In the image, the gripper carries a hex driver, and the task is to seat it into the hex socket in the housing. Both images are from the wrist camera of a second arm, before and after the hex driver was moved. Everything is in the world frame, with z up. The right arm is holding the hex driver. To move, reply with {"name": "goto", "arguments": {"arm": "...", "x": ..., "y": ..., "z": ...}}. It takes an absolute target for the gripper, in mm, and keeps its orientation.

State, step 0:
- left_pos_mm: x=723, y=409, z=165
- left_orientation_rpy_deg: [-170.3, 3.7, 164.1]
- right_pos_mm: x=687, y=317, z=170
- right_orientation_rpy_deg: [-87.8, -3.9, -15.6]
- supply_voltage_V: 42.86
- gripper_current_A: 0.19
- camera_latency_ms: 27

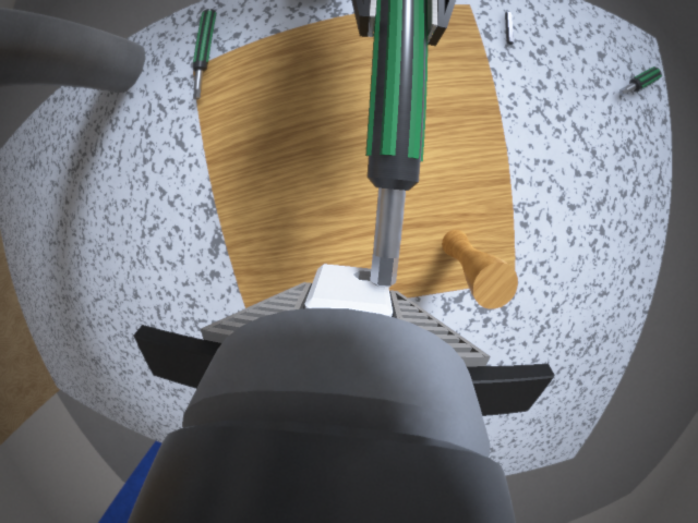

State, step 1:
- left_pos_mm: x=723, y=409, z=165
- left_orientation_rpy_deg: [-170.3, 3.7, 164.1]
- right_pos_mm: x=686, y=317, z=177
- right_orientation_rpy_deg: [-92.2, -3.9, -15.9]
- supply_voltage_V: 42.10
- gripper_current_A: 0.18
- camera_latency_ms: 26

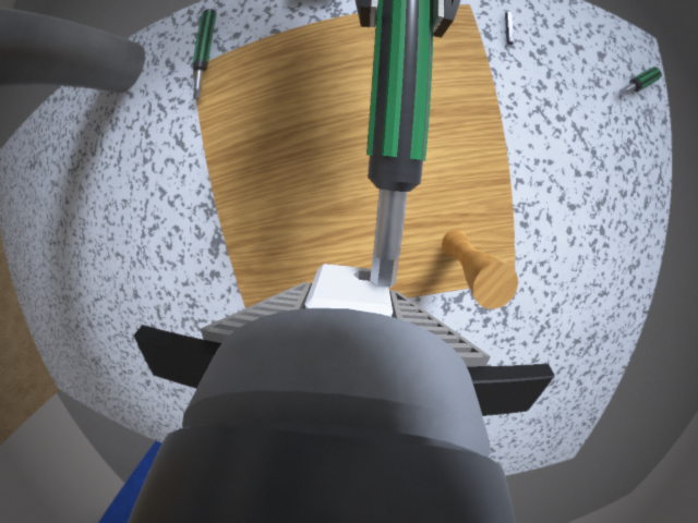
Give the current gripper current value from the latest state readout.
0.18 A
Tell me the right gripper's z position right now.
177 mm
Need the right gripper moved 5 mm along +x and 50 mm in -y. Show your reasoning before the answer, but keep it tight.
Now at x=686, y=317, z=177
Move by x=5, y=-50, z=0
x: 686 + 5 = 691
y: 317 - 50 = 267
z: 177 + 0 = 177
Final answer: {"name": "goto", "arguments": {"arm": "right", "x": 691, "y": 267, "z": 177}}
